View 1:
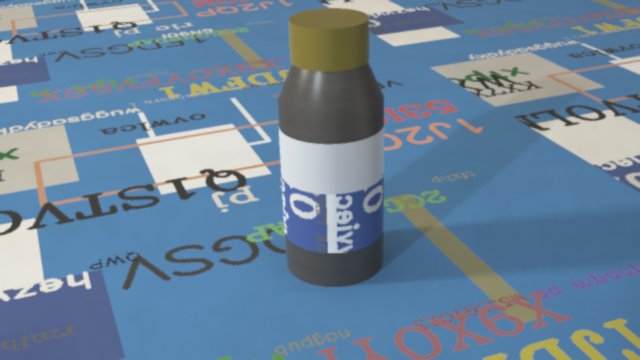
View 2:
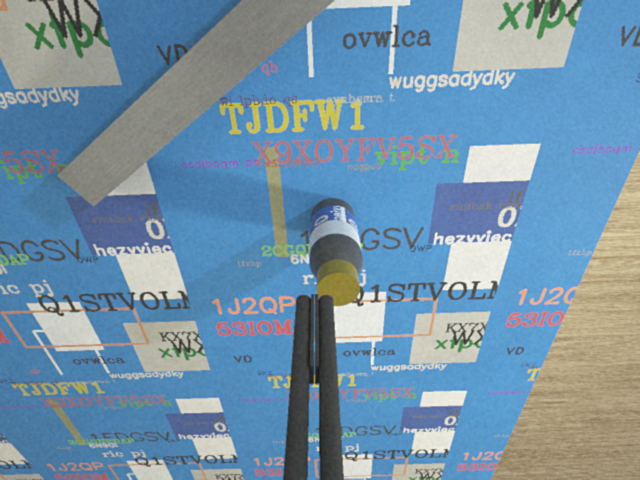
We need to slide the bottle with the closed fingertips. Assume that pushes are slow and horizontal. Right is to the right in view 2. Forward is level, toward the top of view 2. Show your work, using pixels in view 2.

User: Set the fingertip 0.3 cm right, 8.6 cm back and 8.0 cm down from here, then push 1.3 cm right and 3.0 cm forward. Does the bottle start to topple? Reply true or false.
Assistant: Center of mass: [334, 245]
Path: [319, 318] to [339, 284]
The push is 9.4 cm up, and the edge of the base is 1.9 cm past the center of mass.
Tipping takes table friction over about 0.2, and most tables have more.
Answer: true
